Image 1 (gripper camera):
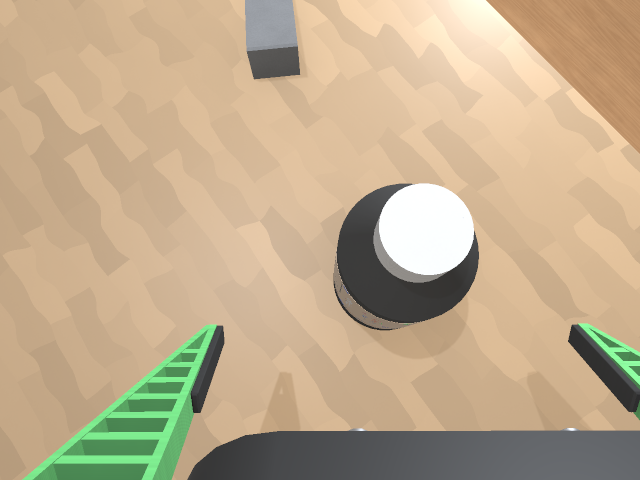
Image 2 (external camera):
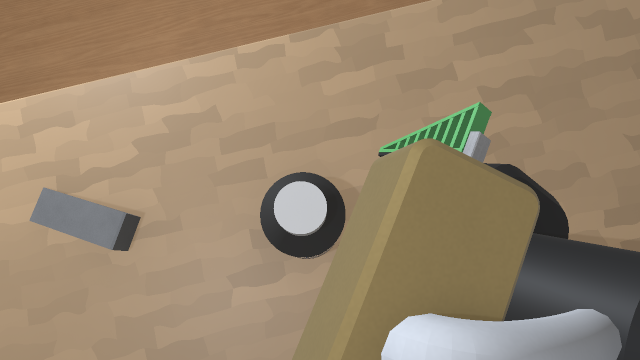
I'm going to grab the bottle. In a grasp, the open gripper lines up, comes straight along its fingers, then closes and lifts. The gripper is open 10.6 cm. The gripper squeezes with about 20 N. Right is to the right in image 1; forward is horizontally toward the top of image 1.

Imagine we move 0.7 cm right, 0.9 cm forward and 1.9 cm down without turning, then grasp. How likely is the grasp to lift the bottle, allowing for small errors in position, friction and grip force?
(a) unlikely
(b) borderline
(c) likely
a

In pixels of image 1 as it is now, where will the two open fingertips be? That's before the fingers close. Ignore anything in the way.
[256, 307] and [557, 307]

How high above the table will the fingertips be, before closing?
7.0 cm

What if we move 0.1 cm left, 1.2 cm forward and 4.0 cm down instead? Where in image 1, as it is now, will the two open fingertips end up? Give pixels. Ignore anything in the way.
[245, 306] and [511, 305]

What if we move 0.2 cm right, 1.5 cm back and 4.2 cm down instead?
[249, 377] and [523, 376]

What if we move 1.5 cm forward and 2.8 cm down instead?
[241, 296] and [525, 295]

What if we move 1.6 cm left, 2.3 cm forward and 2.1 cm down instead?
[196, 271] and [488, 270]
